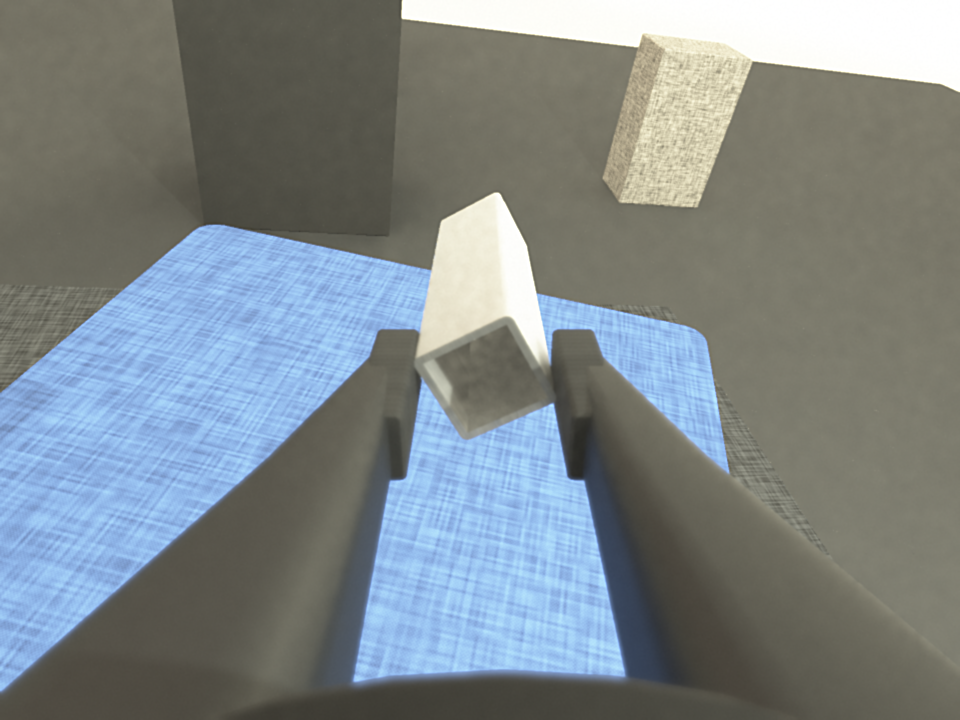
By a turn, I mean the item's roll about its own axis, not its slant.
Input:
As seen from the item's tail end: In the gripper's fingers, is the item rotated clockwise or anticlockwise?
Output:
Anticlockwise
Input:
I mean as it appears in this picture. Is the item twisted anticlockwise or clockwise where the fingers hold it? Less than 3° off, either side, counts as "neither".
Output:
Anticlockwise
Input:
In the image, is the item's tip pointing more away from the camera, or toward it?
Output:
Away
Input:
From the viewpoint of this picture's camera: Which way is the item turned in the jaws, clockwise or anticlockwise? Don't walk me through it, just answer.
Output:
Anticlockwise
